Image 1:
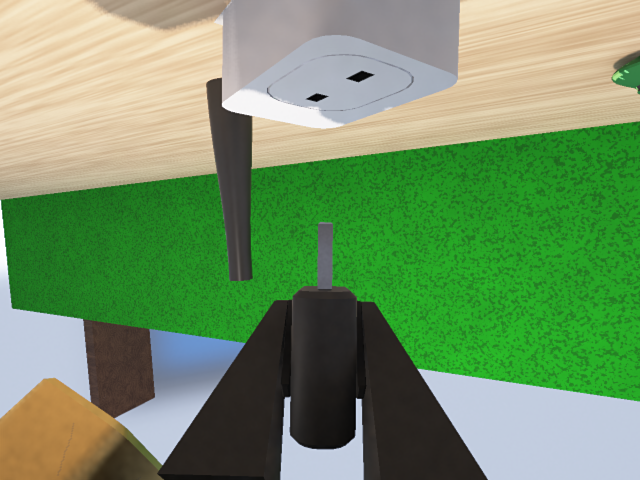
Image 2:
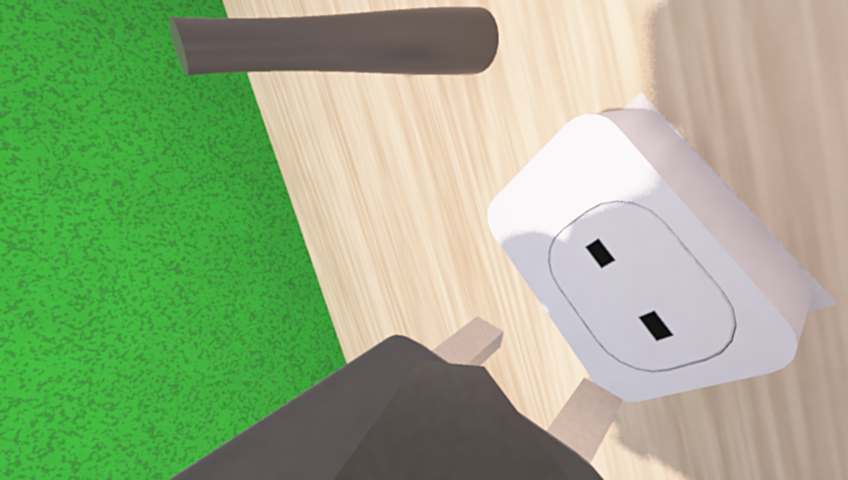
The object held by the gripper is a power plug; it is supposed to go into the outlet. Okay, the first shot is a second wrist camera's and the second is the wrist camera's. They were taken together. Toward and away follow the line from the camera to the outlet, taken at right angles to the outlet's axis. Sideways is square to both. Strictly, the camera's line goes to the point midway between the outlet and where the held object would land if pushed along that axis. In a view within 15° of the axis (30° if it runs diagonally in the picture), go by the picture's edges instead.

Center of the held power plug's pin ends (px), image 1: (325, 227)
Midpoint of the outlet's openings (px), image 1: (336, 88)
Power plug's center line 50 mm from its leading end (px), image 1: (323, 393)
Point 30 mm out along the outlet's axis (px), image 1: (334, 186)
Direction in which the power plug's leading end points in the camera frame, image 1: [0.02, -1.00, 0.07]
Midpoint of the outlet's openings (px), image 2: (626, 288)
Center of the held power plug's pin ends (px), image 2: (540, 359)
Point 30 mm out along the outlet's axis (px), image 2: (568, 338)
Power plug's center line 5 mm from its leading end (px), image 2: (526, 374)
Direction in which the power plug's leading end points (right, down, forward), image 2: [0.68, -0.31, 0.67]
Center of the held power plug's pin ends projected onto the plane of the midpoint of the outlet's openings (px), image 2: (633, 281)
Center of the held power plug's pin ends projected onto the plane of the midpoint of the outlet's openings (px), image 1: (328, 87)

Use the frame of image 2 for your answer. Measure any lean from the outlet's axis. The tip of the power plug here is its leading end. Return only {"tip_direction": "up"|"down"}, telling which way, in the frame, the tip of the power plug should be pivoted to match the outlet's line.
{"tip_direction": "down"}

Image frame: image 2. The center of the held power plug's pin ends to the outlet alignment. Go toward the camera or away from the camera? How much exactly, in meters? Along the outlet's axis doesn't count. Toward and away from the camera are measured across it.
Away, 0.003 m

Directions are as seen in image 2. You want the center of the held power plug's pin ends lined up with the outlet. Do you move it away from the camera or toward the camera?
Away

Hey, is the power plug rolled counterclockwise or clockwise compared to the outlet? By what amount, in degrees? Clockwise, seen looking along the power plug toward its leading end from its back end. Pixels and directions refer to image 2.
Counterclockwise, 35.1°

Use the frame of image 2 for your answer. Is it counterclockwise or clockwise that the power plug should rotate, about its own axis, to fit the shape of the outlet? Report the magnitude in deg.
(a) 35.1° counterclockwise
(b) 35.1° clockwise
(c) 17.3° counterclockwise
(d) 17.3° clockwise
b

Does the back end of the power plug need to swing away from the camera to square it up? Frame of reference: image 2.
Yes
